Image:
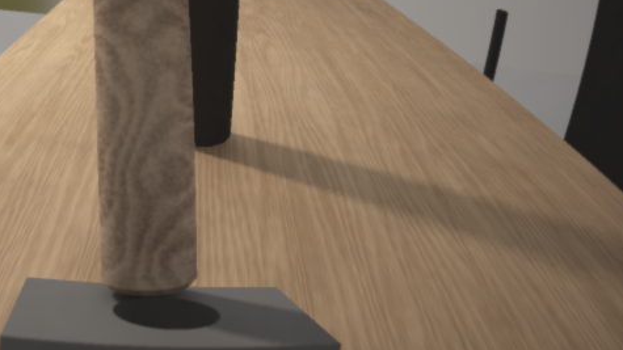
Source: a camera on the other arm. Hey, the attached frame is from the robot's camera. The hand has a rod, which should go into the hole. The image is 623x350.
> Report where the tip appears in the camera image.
(149, 284)
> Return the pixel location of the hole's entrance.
(166, 312)
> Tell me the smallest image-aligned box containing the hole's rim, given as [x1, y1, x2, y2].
[112, 297, 220, 329]
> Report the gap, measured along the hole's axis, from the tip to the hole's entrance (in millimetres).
2.1
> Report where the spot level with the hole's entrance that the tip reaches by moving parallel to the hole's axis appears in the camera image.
(148, 295)
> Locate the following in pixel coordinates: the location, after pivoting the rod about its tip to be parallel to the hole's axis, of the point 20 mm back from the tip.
(157, 178)
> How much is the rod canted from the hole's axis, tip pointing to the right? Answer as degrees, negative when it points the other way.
6
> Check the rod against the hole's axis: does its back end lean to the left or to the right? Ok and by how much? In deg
6° left
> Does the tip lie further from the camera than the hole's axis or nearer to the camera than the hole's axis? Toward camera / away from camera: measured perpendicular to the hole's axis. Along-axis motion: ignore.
Further
